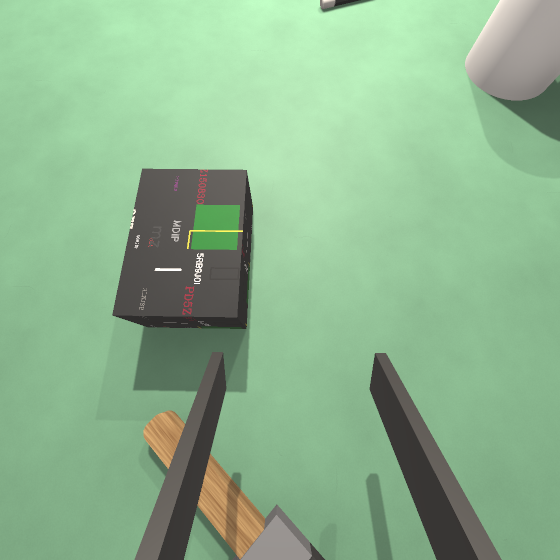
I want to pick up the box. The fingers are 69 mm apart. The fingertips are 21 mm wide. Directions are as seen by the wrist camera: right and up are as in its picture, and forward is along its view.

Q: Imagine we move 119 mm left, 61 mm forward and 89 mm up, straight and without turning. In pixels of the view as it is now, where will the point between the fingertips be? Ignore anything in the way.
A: (119, 212)

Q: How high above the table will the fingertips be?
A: 30 mm

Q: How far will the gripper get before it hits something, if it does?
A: About 55 mm
